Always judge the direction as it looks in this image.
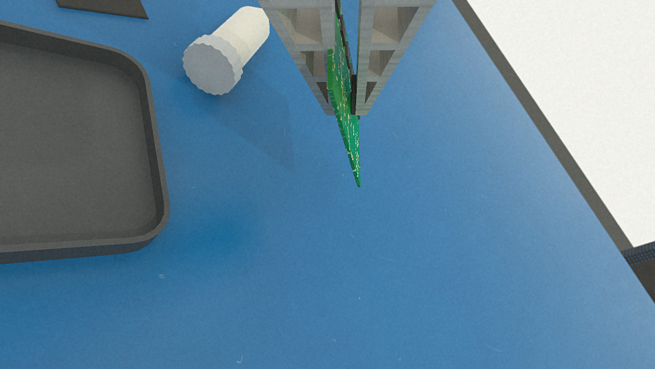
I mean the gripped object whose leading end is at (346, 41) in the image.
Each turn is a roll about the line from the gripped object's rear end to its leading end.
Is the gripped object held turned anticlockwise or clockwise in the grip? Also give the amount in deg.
anticlockwise, 8°
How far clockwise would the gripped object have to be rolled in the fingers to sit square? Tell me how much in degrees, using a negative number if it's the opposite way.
8
